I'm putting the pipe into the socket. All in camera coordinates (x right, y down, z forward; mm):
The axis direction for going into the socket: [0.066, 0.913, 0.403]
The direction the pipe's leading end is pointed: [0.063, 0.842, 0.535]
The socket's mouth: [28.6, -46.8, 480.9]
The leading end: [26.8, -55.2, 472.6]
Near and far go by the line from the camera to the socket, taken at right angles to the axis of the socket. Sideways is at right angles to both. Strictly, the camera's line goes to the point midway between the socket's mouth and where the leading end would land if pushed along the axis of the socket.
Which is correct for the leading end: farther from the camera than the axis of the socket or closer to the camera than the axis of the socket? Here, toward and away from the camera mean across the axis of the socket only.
closer
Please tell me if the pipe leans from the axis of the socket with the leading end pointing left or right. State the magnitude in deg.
0°
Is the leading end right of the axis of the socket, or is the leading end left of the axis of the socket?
left
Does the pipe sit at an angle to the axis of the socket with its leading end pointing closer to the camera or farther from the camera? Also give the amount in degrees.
farther, 9°
